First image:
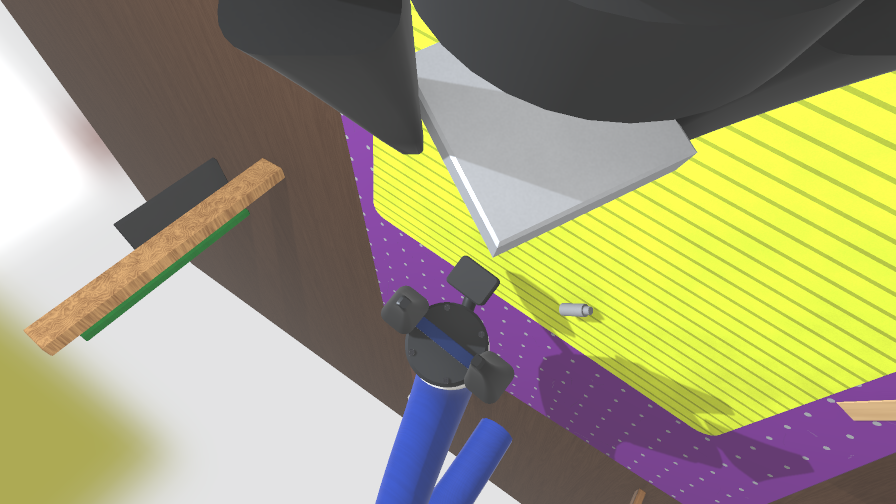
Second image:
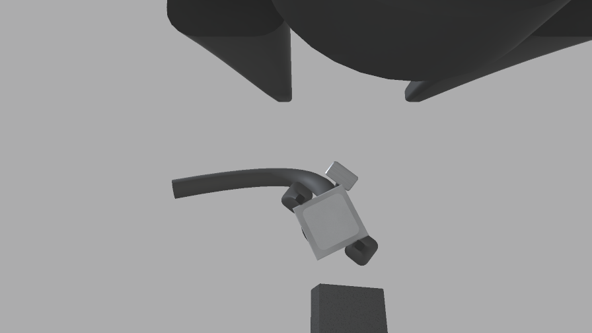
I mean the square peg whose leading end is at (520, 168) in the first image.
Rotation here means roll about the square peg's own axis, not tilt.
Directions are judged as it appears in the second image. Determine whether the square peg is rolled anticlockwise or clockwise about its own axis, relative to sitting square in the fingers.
clockwise
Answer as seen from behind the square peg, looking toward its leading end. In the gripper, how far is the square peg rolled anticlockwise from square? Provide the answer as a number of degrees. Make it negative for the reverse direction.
26
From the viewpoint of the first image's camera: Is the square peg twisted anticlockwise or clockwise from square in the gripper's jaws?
anticlockwise
